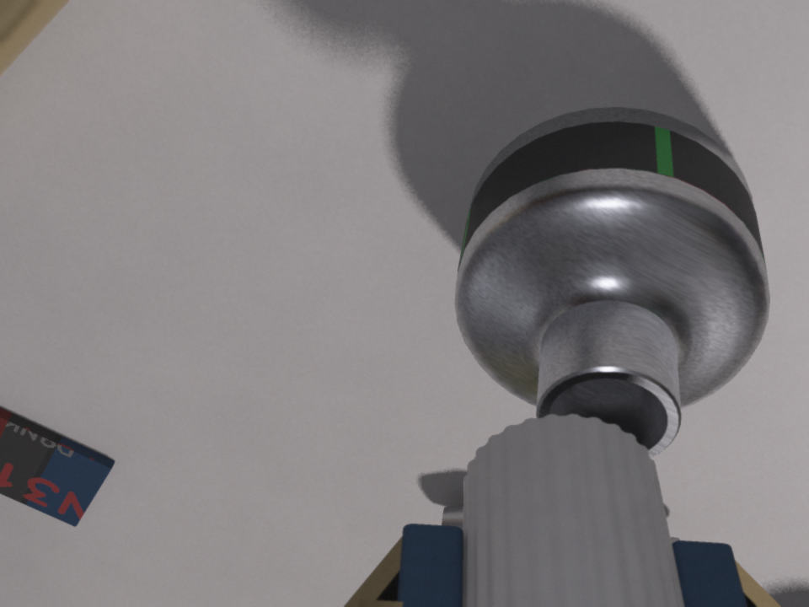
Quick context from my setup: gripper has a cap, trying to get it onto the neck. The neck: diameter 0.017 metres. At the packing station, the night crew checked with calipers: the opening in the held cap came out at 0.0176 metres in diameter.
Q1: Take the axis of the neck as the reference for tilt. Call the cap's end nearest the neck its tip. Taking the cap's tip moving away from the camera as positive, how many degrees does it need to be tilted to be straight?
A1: -4°
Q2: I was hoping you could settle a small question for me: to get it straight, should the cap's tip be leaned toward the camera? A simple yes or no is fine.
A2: Yes
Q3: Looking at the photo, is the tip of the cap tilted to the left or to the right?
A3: To the left.
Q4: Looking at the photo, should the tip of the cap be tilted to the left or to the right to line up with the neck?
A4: To the right.
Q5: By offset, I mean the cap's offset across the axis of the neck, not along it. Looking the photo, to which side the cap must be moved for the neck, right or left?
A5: Right
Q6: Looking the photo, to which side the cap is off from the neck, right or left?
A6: Left
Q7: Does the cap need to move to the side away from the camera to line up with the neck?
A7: No
